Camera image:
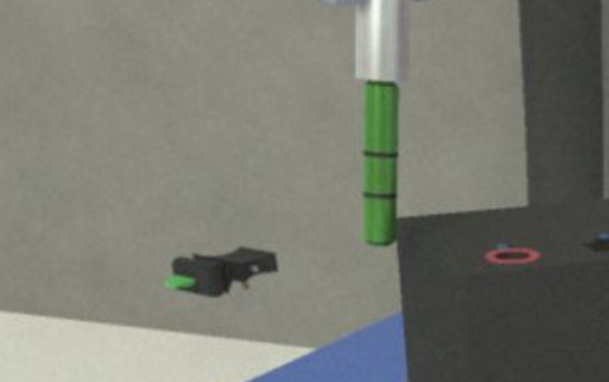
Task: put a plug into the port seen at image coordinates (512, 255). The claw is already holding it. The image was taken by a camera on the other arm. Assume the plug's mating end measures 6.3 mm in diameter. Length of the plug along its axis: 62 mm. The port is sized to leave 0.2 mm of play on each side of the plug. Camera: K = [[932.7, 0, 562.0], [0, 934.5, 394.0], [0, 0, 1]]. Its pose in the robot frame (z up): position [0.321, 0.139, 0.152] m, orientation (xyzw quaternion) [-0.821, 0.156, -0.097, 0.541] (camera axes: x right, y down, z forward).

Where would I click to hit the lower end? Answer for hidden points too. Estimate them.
x=379, y=244
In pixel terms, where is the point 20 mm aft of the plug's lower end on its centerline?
x=381, y=136
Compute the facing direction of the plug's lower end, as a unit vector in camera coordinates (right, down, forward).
[-0.08, 0.94, 0.32]
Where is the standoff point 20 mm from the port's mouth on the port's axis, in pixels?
x=509, y=144
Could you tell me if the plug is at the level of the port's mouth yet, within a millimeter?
Yes
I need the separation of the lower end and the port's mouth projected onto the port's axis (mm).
0
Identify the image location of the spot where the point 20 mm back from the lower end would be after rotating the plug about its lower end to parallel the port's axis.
x=370, y=137
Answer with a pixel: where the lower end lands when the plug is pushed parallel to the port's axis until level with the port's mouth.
x=379, y=246
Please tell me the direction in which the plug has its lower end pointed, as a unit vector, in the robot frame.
[-0.11, -0.04, -0.99]
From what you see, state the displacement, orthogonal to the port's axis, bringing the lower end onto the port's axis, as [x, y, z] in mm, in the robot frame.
[21.4, -16.8, 0.0]
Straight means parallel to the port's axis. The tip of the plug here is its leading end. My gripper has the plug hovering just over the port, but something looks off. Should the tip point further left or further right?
Further right.
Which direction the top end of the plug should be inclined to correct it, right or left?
It should be inclined to the left.
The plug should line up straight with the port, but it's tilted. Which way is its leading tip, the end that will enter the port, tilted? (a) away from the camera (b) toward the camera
b
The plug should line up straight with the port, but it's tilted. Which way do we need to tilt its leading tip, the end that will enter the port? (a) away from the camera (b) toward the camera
a
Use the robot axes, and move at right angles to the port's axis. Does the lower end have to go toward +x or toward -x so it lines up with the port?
+x
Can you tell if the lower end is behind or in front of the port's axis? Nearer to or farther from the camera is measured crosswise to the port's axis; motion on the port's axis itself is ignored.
Behind
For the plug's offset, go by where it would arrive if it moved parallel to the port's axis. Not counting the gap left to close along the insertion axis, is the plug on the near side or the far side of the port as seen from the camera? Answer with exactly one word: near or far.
far
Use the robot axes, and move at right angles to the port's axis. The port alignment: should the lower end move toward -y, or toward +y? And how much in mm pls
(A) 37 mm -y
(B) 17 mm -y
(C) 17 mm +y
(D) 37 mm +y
B
